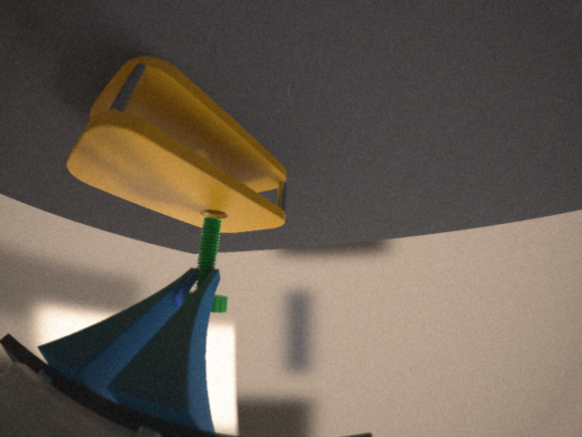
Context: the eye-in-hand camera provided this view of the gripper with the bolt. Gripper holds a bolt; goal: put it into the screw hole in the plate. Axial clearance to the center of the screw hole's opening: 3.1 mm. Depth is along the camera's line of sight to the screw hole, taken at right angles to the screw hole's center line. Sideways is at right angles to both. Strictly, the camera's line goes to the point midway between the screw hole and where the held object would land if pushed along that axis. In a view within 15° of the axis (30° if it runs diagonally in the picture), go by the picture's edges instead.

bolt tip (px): (212, 219)
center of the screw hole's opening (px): (214, 214)
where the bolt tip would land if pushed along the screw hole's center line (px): (213, 213)
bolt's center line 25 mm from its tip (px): (205, 269)
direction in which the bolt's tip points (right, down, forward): [0.07, -0.95, 0.30]
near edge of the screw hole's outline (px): (214, 211)
